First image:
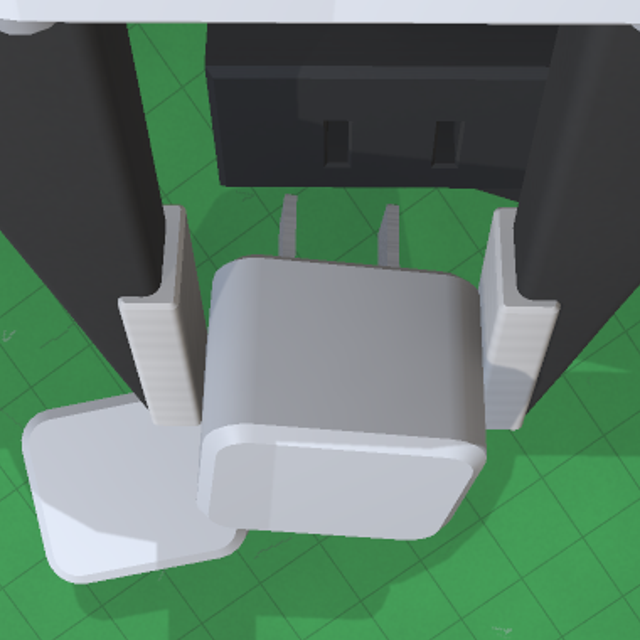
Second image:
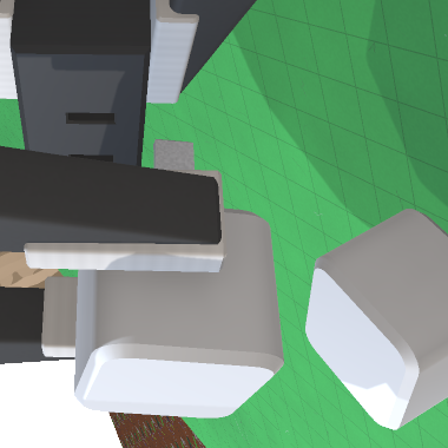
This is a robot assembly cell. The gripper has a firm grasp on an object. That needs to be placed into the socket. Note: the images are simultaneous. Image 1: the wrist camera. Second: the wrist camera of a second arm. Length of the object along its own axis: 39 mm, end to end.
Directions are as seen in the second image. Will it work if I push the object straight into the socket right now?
Not yet. Turn the object 8.2° anticlockwise, as seen from its back end. Move the object 12 mm to the left and 7 mm toward the viewer. Then guide it straight in.
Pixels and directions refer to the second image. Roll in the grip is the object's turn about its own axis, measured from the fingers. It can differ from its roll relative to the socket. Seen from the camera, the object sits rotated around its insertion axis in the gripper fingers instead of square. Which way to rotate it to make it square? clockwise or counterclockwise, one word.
counterclockwise
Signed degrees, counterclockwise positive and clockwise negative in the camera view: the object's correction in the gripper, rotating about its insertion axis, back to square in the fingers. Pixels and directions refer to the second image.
8.2°
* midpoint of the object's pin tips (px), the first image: [338, 213]
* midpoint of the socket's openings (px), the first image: [392, 145]
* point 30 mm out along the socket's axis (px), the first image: [394, 371]
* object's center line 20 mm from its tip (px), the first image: [336, 351]
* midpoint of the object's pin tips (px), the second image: [165, 161]
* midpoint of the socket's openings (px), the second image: [91, 140]
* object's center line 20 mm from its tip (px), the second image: [168, 270]
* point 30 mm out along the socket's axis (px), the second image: [86, 314]
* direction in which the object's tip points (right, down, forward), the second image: [0.03, -0.84, 0.54]
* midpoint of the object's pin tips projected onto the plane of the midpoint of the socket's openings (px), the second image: [165, 160]
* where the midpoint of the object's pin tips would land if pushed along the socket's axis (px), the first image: [338, 212]
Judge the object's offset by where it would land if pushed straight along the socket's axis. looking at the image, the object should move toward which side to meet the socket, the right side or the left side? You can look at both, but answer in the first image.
the right side
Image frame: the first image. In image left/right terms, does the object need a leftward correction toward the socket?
No
